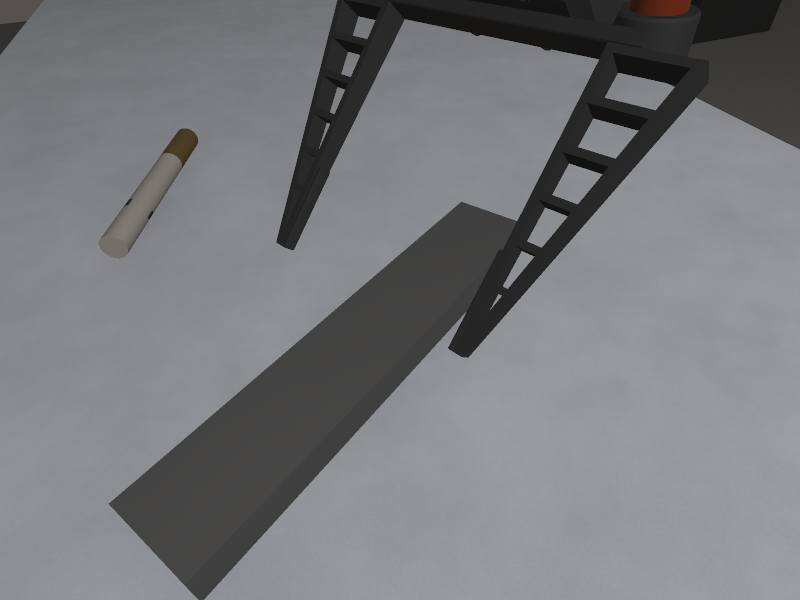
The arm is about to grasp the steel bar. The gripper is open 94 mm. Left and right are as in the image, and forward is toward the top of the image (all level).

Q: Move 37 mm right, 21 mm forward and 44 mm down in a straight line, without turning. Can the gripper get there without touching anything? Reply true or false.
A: false
